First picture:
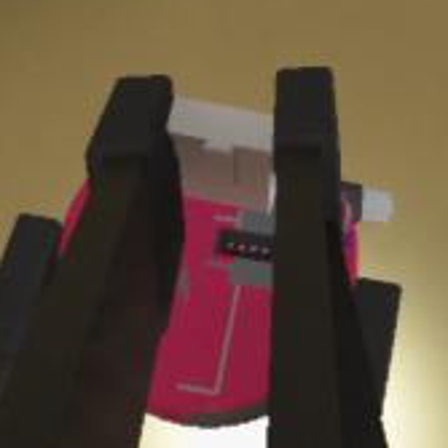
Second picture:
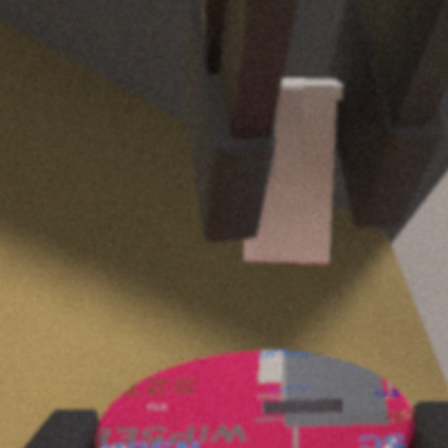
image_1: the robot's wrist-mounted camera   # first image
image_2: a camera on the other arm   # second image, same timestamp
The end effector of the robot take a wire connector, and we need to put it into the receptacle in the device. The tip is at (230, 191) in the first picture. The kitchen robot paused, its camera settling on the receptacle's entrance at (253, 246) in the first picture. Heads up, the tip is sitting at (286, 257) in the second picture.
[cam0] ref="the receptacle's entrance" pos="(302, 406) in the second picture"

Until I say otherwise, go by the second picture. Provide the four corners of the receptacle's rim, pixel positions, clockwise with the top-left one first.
(262, 401), (342, 398), (343, 412), (261, 414)

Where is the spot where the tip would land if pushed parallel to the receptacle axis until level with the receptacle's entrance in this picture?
(292, 405)

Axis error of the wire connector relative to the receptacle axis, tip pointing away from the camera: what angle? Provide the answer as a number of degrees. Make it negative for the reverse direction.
0

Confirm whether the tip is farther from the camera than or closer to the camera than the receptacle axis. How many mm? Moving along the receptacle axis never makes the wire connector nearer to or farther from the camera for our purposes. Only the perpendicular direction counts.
Farther, 0.4 mm

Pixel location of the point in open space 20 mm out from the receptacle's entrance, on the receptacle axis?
(298, 293)

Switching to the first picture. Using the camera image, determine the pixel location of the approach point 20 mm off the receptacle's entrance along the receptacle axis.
(244, 207)

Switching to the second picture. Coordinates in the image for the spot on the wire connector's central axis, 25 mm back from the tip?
(291, 94)

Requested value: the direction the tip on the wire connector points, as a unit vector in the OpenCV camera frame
[-0.04, 0.92, 0.39]

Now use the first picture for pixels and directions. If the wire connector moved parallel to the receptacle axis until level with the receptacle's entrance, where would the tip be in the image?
(244, 242)

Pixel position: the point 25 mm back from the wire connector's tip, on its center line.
(225, 129)

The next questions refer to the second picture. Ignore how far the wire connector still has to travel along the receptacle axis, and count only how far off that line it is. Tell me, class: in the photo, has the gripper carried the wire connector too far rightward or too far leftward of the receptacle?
It has carried it too far leftward.

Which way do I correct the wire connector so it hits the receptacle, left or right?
right

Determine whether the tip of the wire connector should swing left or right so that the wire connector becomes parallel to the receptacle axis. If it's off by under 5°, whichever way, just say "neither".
neither

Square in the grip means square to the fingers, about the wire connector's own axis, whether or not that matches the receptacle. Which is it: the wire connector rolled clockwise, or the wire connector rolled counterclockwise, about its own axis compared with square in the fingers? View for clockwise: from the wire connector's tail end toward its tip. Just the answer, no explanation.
Clockwise

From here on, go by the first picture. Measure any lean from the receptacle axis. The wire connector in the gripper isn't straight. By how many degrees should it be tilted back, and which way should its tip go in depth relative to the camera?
2°, tip toward the camera

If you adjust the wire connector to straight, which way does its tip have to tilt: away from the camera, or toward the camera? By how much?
Toward the camera, 2 degrees
